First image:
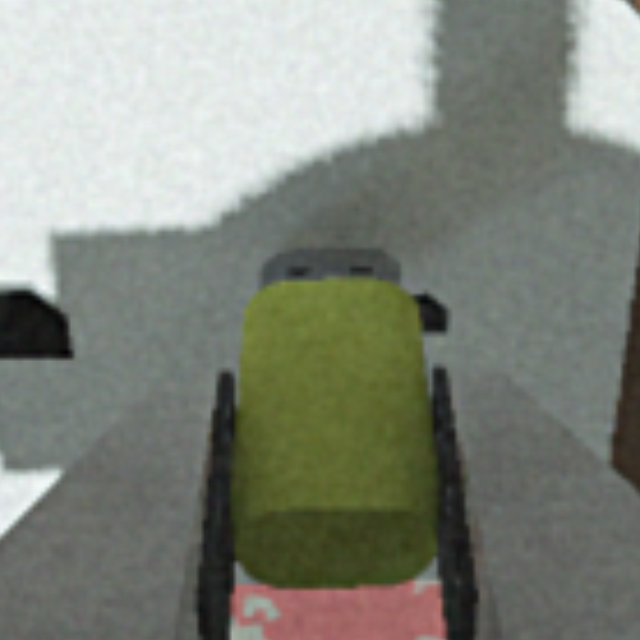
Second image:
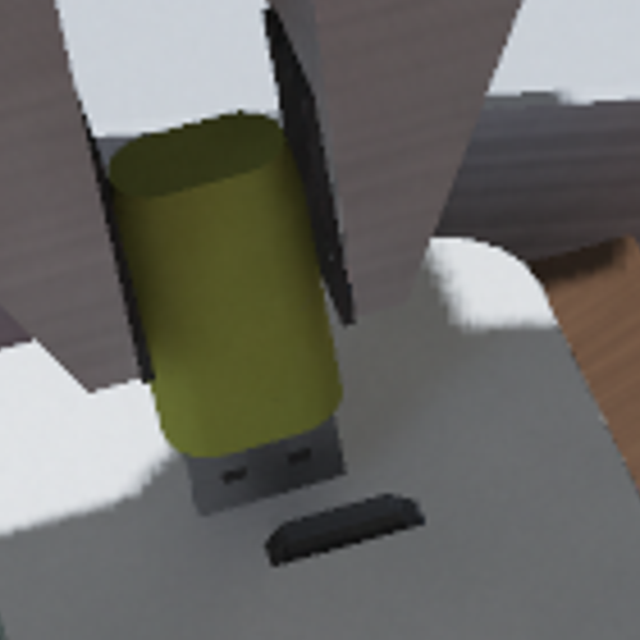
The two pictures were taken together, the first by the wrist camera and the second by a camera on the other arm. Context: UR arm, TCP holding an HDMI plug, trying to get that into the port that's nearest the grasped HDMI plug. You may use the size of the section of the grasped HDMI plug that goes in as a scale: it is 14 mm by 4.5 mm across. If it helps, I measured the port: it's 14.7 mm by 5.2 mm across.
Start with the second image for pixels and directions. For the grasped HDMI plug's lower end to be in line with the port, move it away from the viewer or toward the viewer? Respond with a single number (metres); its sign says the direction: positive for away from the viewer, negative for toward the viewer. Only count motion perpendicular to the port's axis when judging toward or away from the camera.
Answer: -0.006
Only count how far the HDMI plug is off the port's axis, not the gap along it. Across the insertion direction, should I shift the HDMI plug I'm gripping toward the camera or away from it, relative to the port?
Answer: I should shift it toward the camera.
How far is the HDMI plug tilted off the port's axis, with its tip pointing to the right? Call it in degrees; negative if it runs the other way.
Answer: 1
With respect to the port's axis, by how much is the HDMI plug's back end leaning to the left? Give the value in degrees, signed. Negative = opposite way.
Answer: 1
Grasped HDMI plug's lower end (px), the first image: (330, 266)
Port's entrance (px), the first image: (379, 314)
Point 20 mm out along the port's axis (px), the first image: (391, 437)
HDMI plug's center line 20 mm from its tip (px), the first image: (332, 388)
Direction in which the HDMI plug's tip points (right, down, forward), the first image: [-0.02, -0.55, 0.84]
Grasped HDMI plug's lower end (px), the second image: (267, 482)
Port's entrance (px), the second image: (342, 526)
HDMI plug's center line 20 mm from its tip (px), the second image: (233, 324)
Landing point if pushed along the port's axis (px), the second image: (269, 491)
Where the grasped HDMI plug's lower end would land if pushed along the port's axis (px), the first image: (330, 260)
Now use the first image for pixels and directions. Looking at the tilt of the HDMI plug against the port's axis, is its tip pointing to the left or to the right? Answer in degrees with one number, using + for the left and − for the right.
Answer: -1
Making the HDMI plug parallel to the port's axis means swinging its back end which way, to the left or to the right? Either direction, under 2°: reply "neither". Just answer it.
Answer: neither
